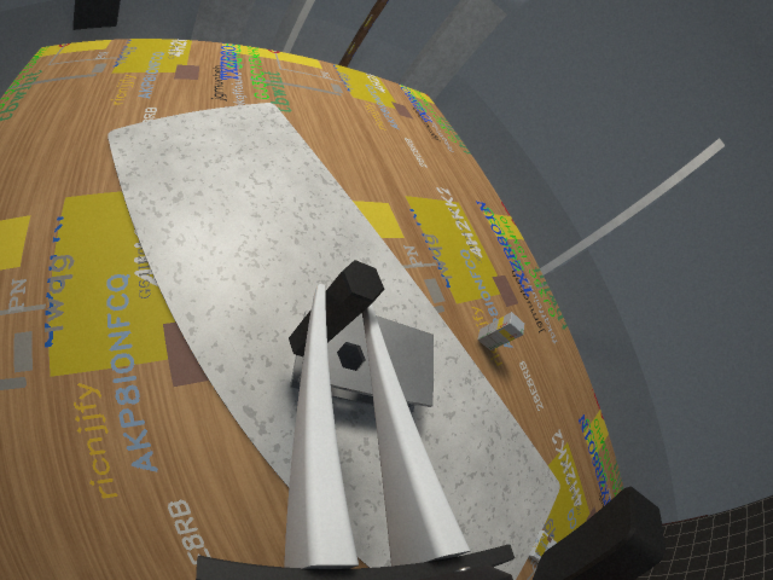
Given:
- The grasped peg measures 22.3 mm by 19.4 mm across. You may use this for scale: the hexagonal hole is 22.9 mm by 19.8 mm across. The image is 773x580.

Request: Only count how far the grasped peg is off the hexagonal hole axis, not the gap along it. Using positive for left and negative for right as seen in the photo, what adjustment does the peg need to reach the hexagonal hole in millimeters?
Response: -36.3 mm

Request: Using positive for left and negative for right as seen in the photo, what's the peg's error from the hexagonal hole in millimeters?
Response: +36.3 mm
